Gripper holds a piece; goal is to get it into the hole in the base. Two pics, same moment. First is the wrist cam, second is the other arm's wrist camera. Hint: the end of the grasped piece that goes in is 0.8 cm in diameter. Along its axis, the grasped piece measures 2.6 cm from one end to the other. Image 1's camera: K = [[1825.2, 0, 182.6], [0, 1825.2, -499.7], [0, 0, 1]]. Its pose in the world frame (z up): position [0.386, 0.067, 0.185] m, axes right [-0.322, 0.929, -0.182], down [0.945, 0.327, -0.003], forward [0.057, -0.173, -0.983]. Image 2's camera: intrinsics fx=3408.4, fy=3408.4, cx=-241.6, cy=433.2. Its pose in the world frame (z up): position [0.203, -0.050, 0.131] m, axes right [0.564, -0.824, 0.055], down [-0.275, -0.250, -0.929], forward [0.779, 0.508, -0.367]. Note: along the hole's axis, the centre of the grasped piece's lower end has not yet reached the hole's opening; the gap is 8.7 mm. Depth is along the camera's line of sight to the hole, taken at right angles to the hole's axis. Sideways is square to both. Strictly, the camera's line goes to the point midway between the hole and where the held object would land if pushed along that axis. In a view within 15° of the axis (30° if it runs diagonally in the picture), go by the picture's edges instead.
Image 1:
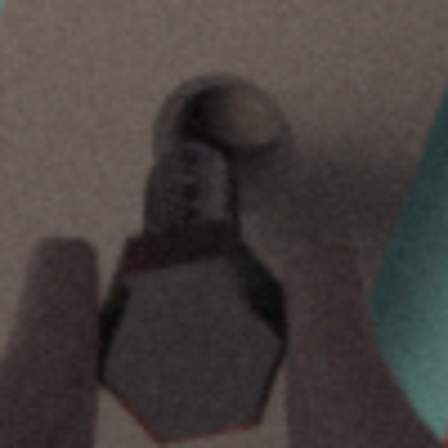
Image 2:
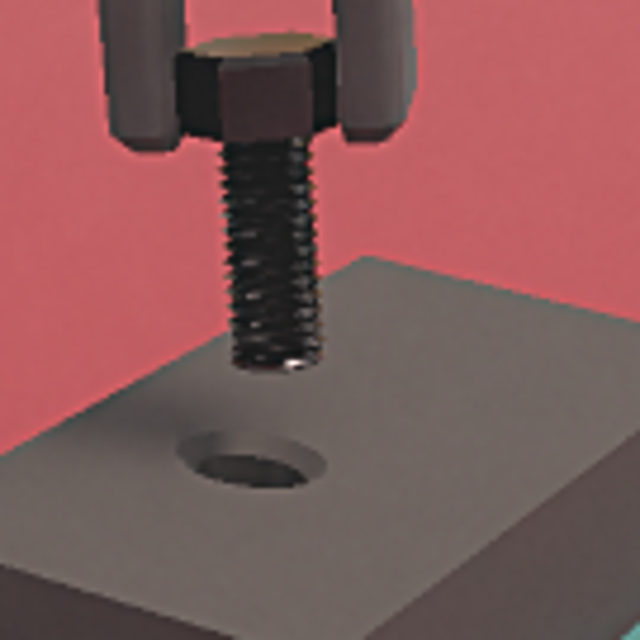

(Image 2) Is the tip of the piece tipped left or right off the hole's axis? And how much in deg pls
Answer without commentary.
10 degrees right
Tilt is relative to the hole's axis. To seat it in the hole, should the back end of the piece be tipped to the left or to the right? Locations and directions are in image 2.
right
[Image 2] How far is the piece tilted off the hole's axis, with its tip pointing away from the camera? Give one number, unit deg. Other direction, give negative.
-5
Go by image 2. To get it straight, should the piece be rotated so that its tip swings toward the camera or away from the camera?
Away from the camera
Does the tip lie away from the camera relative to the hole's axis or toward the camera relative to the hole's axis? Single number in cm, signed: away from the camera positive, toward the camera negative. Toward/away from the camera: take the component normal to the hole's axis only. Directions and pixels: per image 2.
0.0
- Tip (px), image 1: [191, 187]
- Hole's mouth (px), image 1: [222, 145]
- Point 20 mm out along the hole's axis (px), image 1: [180, 234]
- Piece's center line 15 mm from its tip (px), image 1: [191, 276]
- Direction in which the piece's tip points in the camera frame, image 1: [0.01, -0.07, 1.00]
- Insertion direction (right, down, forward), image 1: [0.18, 0.00, 0.98]
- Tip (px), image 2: [277, 361]
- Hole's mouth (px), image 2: [251, 459]
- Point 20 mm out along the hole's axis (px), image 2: [278, 231]
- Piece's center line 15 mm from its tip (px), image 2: [267, 183]
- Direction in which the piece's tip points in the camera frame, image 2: [0.10, 0.96, 0.25]
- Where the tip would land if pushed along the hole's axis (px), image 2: [266, 458]
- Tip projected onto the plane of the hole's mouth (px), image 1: [209, 150]
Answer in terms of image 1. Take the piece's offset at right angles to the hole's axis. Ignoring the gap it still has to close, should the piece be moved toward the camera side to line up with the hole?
Yes
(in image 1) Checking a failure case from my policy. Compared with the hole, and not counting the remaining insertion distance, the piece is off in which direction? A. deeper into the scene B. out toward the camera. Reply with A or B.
A
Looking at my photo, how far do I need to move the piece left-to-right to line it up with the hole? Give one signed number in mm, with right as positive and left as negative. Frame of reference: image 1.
+1 mm
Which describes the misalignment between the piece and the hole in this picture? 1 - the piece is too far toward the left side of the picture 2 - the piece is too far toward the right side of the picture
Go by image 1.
1
